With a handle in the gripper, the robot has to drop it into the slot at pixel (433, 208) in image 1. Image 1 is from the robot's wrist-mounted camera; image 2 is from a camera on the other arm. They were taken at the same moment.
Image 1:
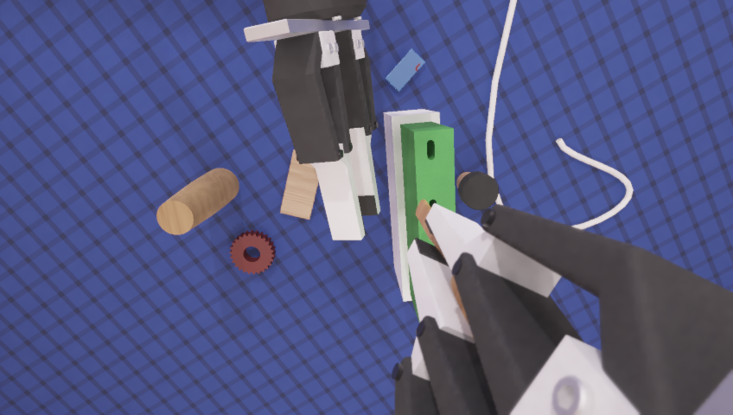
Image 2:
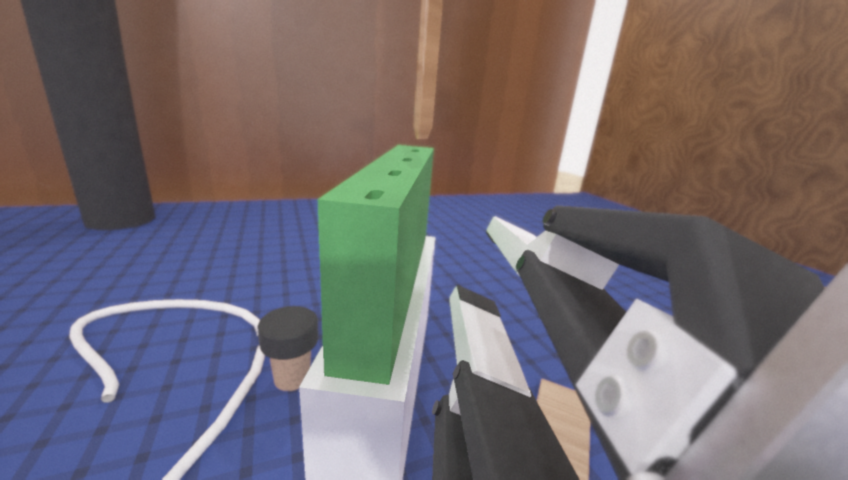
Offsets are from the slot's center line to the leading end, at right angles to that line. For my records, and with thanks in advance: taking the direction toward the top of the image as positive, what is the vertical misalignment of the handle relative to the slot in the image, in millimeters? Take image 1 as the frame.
+5.7 mm
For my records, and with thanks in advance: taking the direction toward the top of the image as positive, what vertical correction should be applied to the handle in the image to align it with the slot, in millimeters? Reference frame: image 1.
-5.7 mm
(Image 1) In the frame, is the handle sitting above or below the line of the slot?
Above
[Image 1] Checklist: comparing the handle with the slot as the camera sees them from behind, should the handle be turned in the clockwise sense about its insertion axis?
No
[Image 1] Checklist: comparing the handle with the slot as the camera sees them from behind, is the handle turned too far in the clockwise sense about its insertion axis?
Yes
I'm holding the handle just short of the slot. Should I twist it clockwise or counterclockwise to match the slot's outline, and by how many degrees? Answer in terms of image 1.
Counterclockwise, 27 degrees.
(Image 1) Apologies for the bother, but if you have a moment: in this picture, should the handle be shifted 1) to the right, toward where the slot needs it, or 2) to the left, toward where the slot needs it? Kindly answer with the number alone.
1
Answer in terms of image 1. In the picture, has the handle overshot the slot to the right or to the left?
It has overshot to the left.
